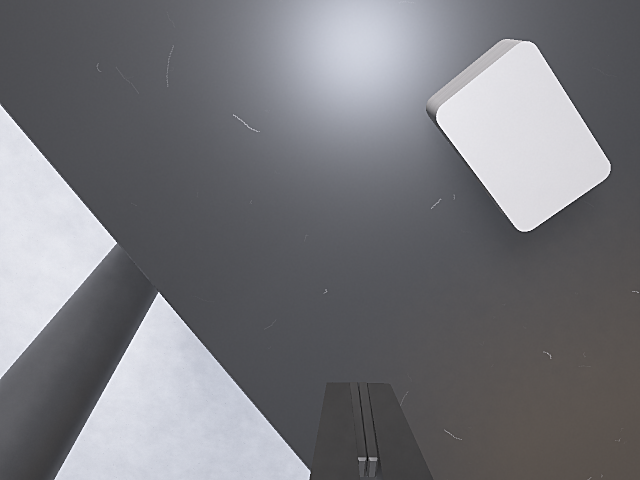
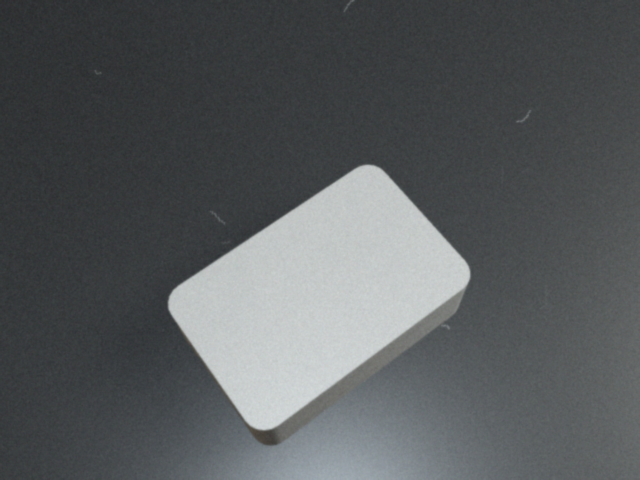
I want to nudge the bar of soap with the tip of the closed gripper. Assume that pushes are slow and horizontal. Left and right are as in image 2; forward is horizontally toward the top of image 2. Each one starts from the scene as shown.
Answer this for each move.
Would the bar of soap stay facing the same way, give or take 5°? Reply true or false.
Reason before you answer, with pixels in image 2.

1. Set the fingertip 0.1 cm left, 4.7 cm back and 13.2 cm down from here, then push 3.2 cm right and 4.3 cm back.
Center of mass: (320, 301)
Path: (213, 192) to (309, 315)
Looking along the push, its line passes 0.5 cm right of the center of mass.
Pushing on the right turns it counterclockwise.
Answer: false

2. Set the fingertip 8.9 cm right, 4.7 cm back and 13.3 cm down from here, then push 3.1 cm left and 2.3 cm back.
Center of mass: (320, 301)
Path: (486, 187) to (395, 251)
The line of the push goes through the center of mass.
That leaves almost no lever to turn it.
Answer: true

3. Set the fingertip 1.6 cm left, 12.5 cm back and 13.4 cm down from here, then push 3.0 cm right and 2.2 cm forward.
Center of mass: (320, 301)
Path: (143, 431) to (251, 356)
The line of the push goes through the center of mass.
That leaves almost no lever to turn it.
Answer: true
